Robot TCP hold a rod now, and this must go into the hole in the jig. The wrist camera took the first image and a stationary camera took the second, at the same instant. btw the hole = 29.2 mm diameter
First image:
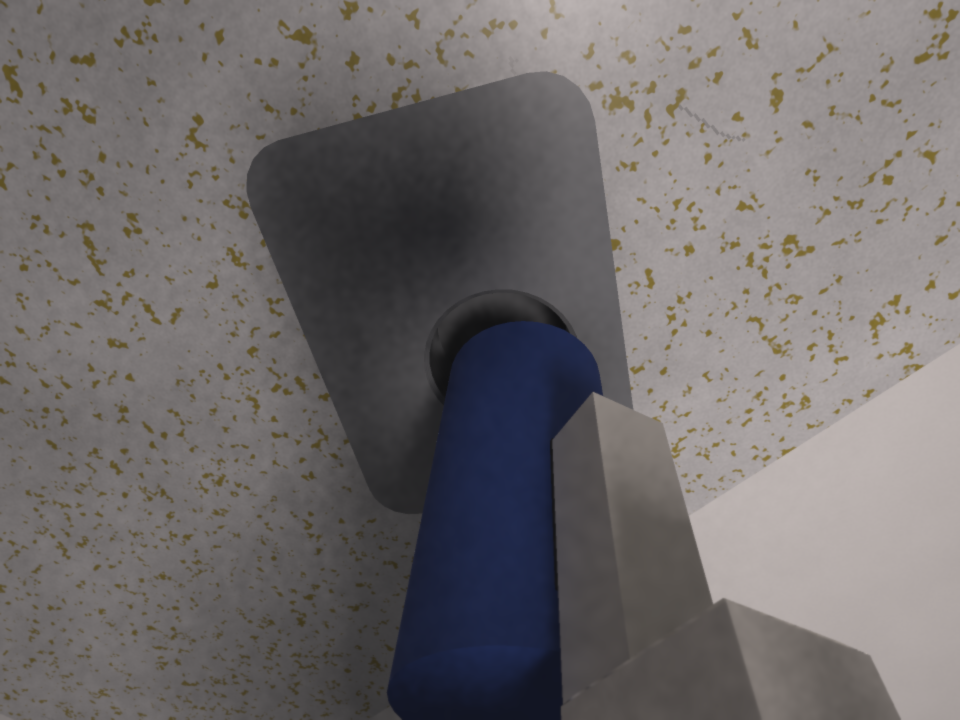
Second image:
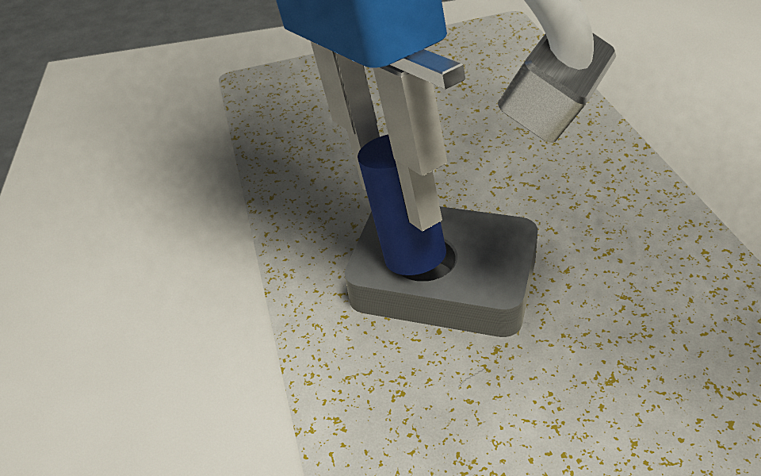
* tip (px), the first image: (524, 384)
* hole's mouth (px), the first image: (502, 363)
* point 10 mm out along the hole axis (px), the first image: (502, 388)
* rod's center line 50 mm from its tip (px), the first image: (518, 650)
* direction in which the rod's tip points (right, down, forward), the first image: [0.08, -0.60, 0.80]
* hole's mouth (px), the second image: (424, 257)
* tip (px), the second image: (415, 255)
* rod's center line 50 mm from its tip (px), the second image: (394, 163)
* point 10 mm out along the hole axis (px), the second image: (423, 241)
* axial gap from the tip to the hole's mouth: 0.0043 m
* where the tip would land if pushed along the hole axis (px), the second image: (415, 261)
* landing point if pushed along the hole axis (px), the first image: (523, 373)
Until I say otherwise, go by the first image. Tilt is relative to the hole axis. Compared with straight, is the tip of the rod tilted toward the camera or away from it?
The tip is tilted 9.6° toward the camera.
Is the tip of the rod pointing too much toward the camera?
Yes
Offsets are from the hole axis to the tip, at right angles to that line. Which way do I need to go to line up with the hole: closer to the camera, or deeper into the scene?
Closer to the camera.
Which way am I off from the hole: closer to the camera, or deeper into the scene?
Deeper into the scene.
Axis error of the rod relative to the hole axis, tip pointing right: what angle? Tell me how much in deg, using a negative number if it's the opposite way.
3.5
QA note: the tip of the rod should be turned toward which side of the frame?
Left
